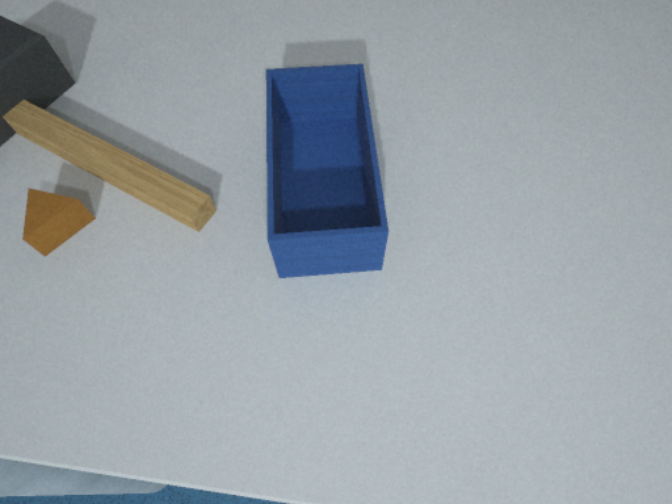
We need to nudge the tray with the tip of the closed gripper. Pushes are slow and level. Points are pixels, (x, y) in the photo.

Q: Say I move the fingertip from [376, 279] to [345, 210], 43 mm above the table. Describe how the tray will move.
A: It slides along with almost no turn.
